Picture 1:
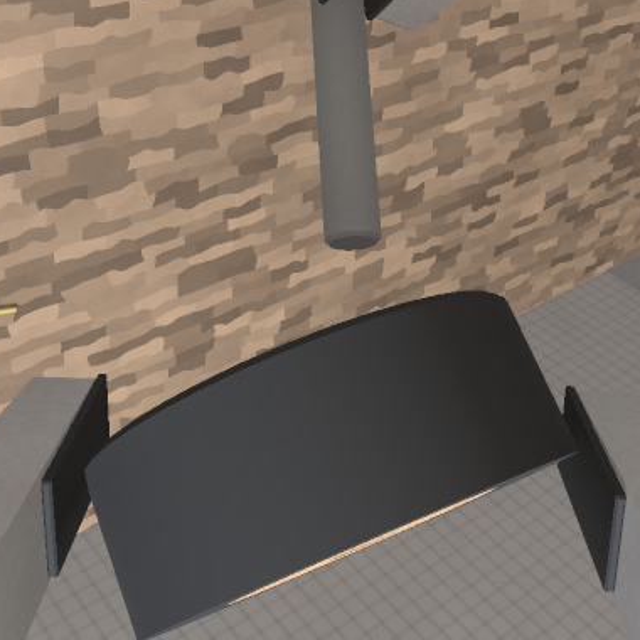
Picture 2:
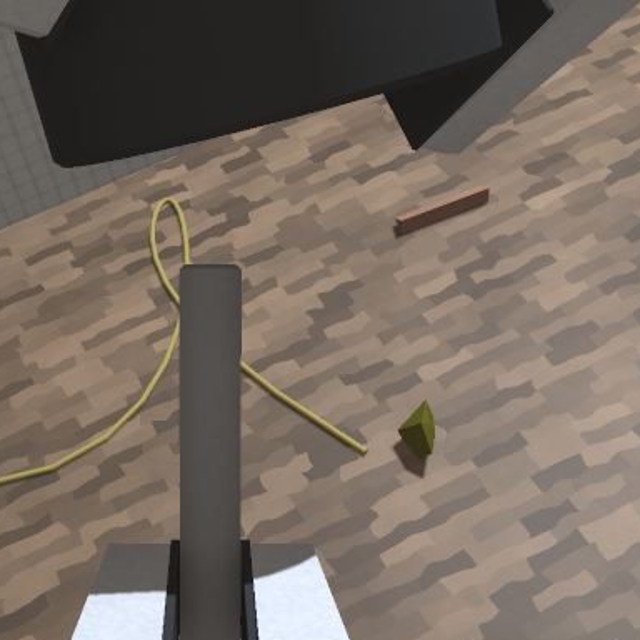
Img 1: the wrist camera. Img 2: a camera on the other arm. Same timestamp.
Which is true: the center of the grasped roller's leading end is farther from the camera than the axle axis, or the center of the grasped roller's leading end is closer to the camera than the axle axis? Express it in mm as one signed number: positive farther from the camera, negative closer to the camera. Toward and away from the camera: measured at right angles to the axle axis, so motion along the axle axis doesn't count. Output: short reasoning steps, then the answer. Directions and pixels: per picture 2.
Picture 2: leading end at [272, 110], axle at [210, 265]
Picture 1: leading end at [300, 388], axle at [353, 243]
Let g be the gap along the axis, d the offset away from picture 2's camera, and s the offset to the right in picture 2
s ≈ 6.6 mm
In picture 2 it looks 16.4 mm out along the axis: 1.0 g - 0.05 d = 16.4
In picture 1 it looks -6.7 mm across the axis (right is positive): -0.68 d - 0.74 s = -6.7
Solving: g = 16.5 mm, d = 2.7 mm
Final answer: 2.7
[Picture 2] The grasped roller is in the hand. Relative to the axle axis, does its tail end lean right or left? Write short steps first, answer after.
Leading end at [272, 110]
10 mm back along its center line: [250, 13]
If it were straight, that would be at [272, 14]
The difference has a component of 22.8 px left
At about 9.55 px/mm, that's 22.8 / 9.55 = 2.4 mm
Its tail end leans asin(2.4 / 10) = 14° that way, so its leading end points right
Final answer: Left
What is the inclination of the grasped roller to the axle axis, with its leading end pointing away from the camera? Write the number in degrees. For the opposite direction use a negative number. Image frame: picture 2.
13
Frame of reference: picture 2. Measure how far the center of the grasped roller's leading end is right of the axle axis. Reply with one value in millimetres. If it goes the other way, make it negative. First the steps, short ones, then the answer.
Leading end at [272, 110], axle at [210, 265]
Gap along the axis ≈ 16.6 mm
Pushed straight on, it lands at [271, 266]
Its miss has a component of 61.3 px right
Scale that way ≈ 9.36 px/mm
Offset = 61.3 / 9.36 = 6.5 mm
Final answer: 6.5
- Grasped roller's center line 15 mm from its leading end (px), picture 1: [354, 522]
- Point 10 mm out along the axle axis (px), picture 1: [358, 329]
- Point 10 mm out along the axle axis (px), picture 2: [210, 169]
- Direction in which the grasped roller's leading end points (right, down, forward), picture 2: [0.25, 0.92, 0.30]
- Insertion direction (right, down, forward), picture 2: [0.00, 1.00, 0.09]
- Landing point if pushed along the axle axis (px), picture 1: [293, 241]
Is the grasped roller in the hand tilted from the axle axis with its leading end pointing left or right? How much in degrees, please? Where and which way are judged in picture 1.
Left, 19 degrees
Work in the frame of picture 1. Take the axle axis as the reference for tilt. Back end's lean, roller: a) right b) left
a
